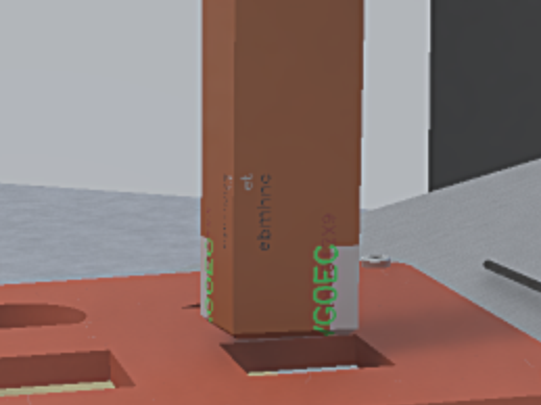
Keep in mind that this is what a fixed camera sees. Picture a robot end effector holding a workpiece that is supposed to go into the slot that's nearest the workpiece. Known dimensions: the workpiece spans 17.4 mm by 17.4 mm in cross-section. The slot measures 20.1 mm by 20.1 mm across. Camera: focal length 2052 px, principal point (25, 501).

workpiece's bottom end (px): (277, 328)
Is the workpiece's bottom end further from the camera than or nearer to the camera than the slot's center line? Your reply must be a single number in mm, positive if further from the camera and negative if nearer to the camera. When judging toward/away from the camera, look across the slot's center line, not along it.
2.6
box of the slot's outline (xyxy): [218, 334, 396, 376]
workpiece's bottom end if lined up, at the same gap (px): (304, 331)
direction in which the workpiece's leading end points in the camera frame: [0.02, 0.97, 0.24]
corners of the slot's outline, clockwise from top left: (218, 344), (355, 334), (396, 365), (249, 376)
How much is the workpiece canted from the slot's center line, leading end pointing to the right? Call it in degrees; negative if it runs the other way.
-1
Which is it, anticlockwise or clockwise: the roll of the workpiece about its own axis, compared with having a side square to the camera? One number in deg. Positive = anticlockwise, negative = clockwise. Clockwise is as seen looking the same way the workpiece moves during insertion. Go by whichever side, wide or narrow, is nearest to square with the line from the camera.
16
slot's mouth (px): (304, 354)
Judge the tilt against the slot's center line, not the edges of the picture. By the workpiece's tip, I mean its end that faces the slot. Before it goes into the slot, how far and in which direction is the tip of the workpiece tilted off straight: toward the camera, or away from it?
3° toward the camera
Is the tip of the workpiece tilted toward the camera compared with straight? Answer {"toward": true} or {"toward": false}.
{"toward": true}
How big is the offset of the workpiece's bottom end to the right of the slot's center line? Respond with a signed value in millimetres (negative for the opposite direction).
-3.8
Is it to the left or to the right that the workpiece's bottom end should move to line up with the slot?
right
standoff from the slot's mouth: 3.2 mm
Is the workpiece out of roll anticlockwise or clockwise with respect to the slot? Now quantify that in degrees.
anticlockwise, 2°
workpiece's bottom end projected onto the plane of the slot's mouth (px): (277, 350)
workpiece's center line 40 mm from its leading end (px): (280, 32)
